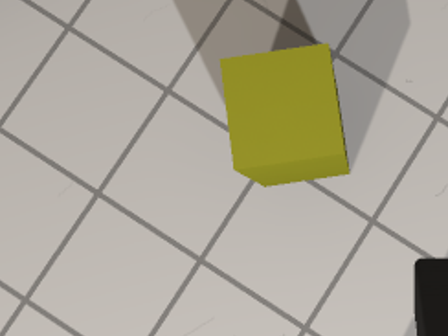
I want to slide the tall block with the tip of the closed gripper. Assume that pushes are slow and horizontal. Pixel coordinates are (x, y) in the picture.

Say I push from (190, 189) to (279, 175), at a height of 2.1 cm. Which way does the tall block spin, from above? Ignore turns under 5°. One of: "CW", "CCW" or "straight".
CCW
